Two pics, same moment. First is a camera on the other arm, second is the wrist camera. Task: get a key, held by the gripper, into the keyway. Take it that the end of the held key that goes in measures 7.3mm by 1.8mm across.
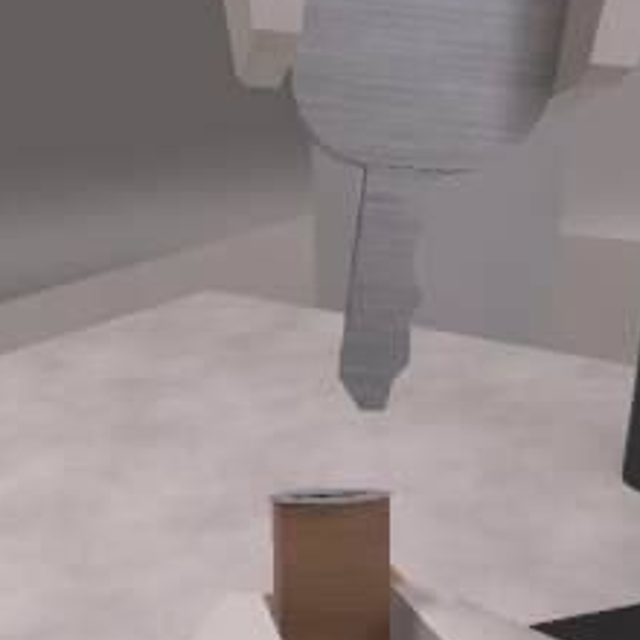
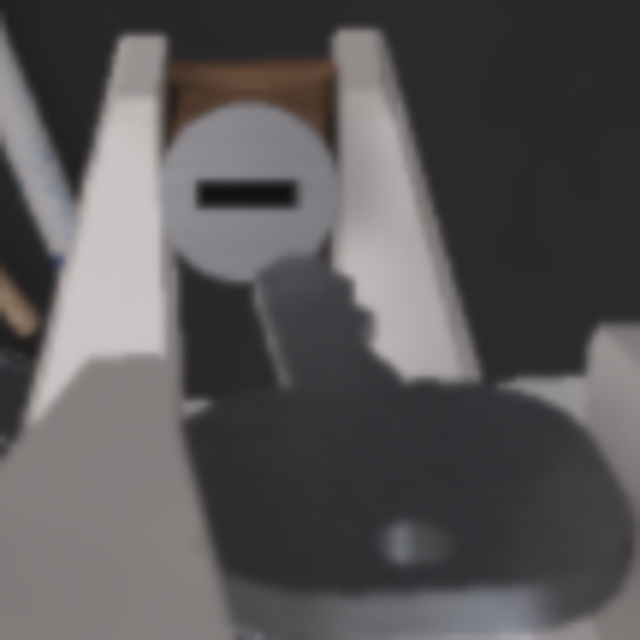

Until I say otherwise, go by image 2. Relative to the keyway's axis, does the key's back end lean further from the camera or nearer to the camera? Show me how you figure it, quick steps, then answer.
Tip at [301, 266]
30 mm back along its center line: [376, 465]
If it were straight, that would be at [308, 423]
The difference has a component of 44.4 px further from the camera
At about 16.65 px/mm, that's 44.4 / 16.65 = 2.7 mm
Its back end leans asin(2.7 / 30) = 5° that way, so its tip points nearer to the camera
Answer: further
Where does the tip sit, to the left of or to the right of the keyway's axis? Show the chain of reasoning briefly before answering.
Tip at [301, 266], keyway at [247, 194]
Gap along the axis ≈ 8.6 mm
Pushed straight in, it lands at [299, 231]
Its miss has a component of 52.6 px to the right
Scale that way ≈ 13.57 px/mm
Offset = 52.6 / 13.57 = 3.9 mm
Answer: right
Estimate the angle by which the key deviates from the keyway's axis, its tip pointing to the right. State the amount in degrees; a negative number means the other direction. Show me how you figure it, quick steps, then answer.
Tip at [301, 266]
30 mm back along its center line: [376, 465]
If it were straight, that would be at [308, 423]
The difference has a component of 68.2 px to the right
At about 17.96 px/mm, that's 68.2 / 17.96 = 3.8 mm
Its back end leans asin(3.8 / 30) = 7° that way, so its tip points to the left
Answer: -7
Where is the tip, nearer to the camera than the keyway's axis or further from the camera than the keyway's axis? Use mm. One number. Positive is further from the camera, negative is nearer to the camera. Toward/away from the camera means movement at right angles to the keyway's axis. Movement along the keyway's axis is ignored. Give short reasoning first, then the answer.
Image 2: tip at [301, 266], keyway at [247, 194]
Image 1: tip at [371, 410], keyway at [328, 495]
Let g be the gap along the axis, d the offset away from image 2's camera, and s the offset to the right in image 2
s ≈ 3.9 mm
In image 2 it looks 4.8 mm out along the axis: 0.26 g + 0.97 d - 0.05 s = 4.8
In image 1 it looks 8.3 mm out along the axis: 0.99 g - 0.11 d + 0.02 s = 8.3
Solving: g = 8.6 mm, d = 2.8 mm
Answer: 2.8
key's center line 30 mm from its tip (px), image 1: [419, 71]
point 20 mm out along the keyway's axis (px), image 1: [326, 295]
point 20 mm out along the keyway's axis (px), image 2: [243, 275]
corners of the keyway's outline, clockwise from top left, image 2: [194, 180], [300, 178], [300, 208], [195, 210]
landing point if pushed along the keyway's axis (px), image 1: [371, 496]
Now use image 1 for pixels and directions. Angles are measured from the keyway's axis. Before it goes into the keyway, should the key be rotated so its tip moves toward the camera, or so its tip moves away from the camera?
It should be rotated so its tip moves toward the camera.
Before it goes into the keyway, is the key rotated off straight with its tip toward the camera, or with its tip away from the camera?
It's rotated with its tip away from the camera.
